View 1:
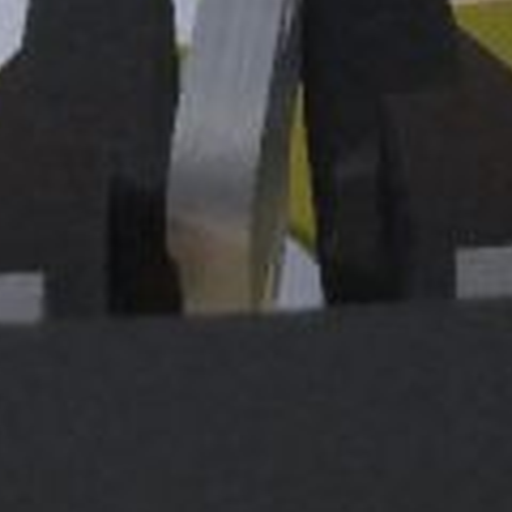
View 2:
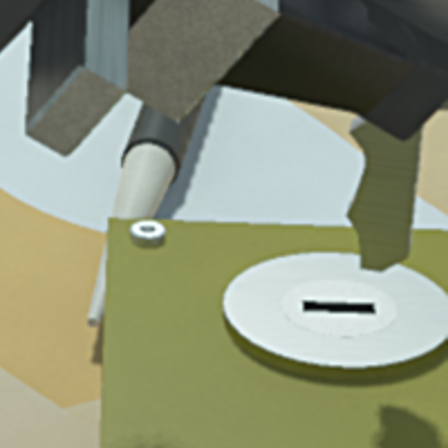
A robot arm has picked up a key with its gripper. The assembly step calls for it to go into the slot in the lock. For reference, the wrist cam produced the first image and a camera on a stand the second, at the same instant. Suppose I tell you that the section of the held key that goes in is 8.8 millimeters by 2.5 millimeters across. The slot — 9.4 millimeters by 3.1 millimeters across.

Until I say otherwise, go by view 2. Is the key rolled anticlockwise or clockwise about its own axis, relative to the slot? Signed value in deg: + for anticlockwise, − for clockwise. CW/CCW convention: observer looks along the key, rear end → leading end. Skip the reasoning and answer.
-12
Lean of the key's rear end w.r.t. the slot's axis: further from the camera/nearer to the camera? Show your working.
If it were straight, the key would be seen about 61° from end-on
It's seen about 50° from end-on
Its rear end leans 61 - 50 = 11° nearer to the camera, so its leading end points further from the camera
Final answer: nearer
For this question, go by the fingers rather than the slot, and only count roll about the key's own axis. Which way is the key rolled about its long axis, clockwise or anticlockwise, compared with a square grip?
clockwise
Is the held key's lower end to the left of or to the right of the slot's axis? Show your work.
Leading end at (372, 264), slot at (338, 307)
Gap along the axis ≈ 12.1 mm
Pushed straight in, it lands at (365, 348)
Its miss has a component of 29.9 px to the right
Scale that way ≈ 7.97 px/mm
Offset = 29.9 / 7.97 = 3.8 mm
Final answer: right
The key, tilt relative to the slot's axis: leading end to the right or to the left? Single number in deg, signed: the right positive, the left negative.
-1
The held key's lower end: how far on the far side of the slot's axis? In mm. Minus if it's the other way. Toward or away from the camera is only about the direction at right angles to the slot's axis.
-10.0
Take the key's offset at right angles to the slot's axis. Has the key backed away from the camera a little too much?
No
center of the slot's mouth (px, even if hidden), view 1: (162, 381)
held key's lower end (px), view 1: (261, 288)
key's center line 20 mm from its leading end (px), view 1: (257, 190)
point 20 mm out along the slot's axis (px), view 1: (83, 313)
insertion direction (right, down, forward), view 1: [0.25, 0.44, 0.86]
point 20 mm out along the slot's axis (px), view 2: (349, 170)
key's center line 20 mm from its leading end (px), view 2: (384, 138)
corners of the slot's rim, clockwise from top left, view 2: (301, 300), (374, 303), (376, 315), (302, 312)
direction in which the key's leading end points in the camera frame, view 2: [0.05, 0.78, 0.63]
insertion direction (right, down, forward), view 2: [0.02, 0.88, 0.47]
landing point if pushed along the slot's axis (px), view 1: (294, 331)
